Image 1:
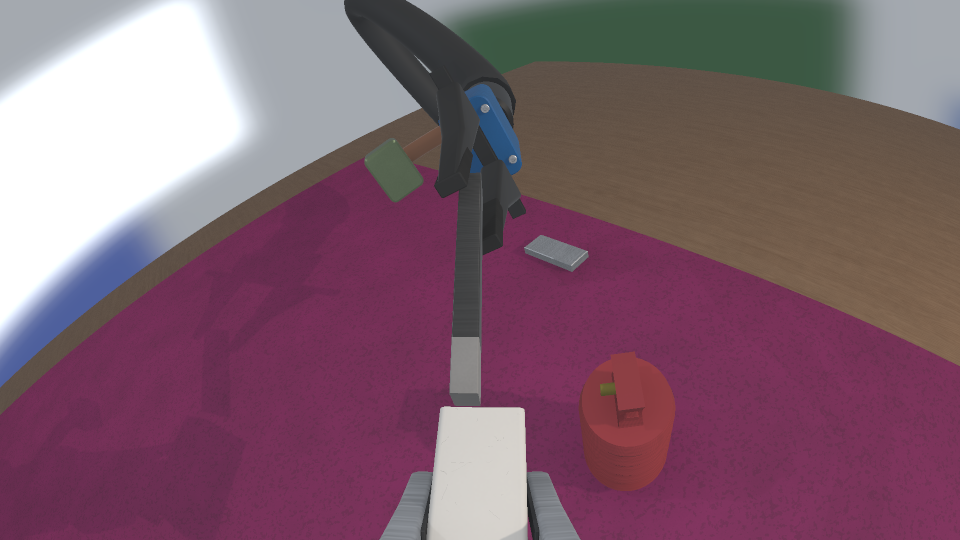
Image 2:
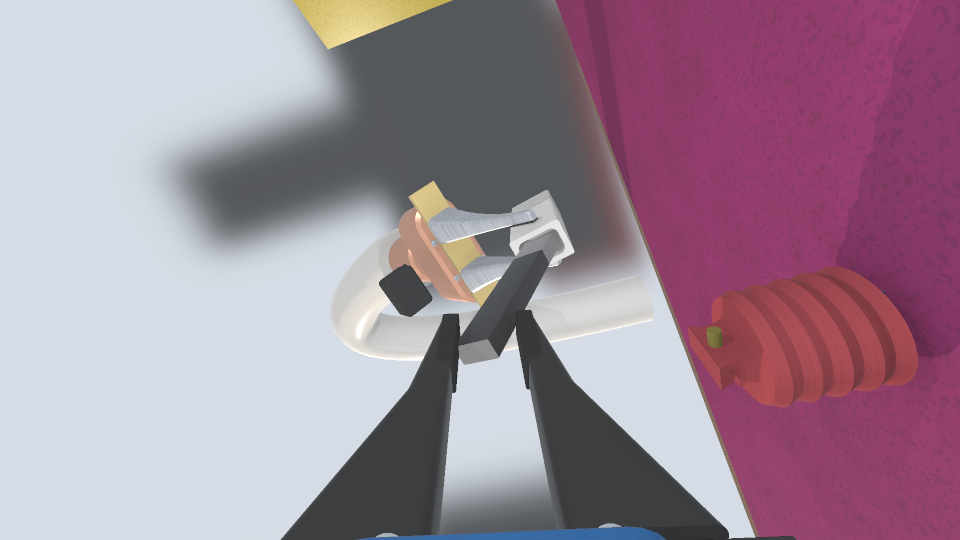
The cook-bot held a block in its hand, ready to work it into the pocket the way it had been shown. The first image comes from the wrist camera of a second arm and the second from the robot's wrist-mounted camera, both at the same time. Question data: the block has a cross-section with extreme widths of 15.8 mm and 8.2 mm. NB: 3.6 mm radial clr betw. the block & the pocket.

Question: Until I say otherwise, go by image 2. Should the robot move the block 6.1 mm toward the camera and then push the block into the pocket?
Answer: No. That move goes the wrong way. Tilt the block's tail end 20° right and 6° toward the camera, pivoting on its leading end. Shift the block 6.1 mm away from the camera. Then guide it straight in.
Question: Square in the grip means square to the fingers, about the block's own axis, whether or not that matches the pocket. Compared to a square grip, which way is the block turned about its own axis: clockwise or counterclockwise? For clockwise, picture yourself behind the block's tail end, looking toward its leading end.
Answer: Counterclockwise
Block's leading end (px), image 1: (465, 399)
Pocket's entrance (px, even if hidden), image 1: (483, 435)
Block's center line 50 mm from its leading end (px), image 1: (469, 258)
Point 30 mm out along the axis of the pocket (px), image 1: (486, 354)
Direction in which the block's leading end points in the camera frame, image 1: [-0.01, 0.86, -0.52]
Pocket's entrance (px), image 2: (541, 248)
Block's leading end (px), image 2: (541, 245)
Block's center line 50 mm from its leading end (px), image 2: (508, 299)
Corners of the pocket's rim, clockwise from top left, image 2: (516, 245), (554, 226), (567, 250), (529, 269)
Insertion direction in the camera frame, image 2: [0.09, -0.37, 0.92]
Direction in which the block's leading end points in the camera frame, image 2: [0.39, -0.49, 0.78]
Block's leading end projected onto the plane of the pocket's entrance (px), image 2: (540, 237)
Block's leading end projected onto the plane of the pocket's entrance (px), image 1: (463, 438)
